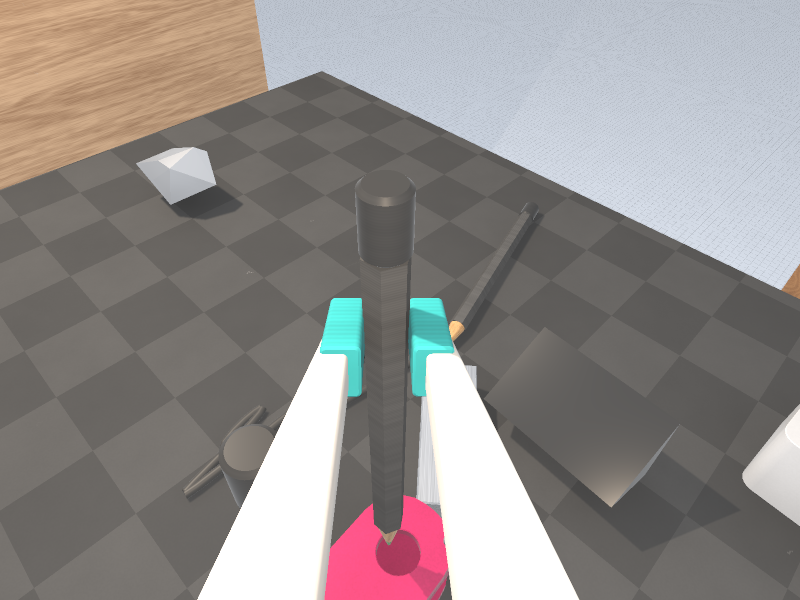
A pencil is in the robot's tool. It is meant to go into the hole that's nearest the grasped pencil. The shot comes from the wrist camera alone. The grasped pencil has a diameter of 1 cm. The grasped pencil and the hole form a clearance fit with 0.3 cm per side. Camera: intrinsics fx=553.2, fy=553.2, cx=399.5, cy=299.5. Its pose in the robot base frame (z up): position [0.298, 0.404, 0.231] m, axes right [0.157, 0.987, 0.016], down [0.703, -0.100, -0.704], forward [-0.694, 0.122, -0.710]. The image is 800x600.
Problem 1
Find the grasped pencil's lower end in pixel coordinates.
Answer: (388, 543)

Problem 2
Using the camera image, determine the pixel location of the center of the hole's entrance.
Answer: (398, 551)

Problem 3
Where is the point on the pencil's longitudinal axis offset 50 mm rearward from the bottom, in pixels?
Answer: (388, 475)

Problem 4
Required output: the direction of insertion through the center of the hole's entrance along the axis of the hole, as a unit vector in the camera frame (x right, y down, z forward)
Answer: [-0.02, 0.70, 0.71]

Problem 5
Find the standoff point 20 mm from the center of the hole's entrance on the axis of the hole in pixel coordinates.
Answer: (399, 528)

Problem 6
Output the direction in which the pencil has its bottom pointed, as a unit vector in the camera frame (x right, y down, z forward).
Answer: [-0.01, 0.71, 0.71]

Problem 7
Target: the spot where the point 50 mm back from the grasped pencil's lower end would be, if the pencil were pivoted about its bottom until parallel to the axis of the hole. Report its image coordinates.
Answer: (389, 475)

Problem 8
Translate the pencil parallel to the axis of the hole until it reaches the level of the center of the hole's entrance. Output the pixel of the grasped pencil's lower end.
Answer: (388, 550)

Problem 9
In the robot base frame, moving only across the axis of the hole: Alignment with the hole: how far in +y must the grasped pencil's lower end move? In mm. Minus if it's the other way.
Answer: 3.4

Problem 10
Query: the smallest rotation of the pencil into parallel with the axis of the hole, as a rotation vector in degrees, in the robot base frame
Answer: [0, 0, 0]

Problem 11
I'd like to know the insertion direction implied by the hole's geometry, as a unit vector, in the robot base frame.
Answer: [0.00, 0.00, -1.00]

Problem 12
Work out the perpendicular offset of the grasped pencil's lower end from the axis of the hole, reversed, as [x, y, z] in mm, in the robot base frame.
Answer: [0.8, 3.4, 0.0]

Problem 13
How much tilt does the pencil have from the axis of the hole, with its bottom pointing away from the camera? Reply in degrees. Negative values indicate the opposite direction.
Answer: -0.2
